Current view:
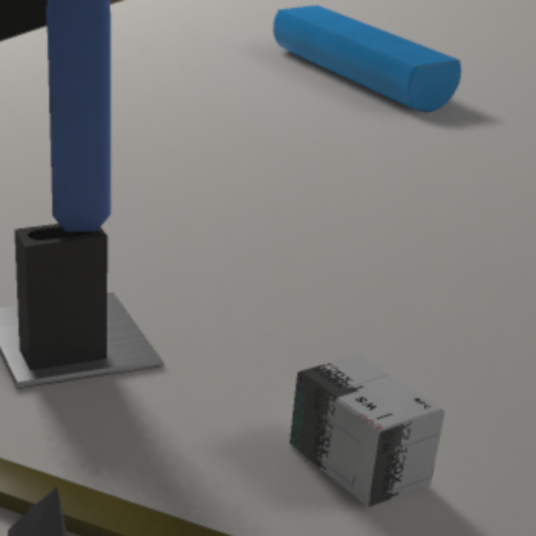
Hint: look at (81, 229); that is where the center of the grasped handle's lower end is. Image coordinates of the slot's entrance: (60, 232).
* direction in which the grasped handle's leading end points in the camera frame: [0.03, 0.85, 0.53]

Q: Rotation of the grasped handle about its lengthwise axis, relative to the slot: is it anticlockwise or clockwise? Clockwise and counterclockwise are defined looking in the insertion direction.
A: clockwise
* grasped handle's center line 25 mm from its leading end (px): (80, 137)
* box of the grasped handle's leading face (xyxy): [64, 226, 99, 231]

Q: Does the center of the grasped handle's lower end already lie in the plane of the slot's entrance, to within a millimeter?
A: yes
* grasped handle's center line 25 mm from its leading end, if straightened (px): (81, 137)

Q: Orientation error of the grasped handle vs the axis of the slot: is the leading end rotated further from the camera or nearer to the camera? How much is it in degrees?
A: 0.5° nearer
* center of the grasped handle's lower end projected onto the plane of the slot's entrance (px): (81, 231)
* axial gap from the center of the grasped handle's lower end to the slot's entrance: 0.0006 m

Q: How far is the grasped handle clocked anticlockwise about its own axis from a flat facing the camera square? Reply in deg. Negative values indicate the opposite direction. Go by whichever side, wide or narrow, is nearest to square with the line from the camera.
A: 1.8
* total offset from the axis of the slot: 0.0057 m
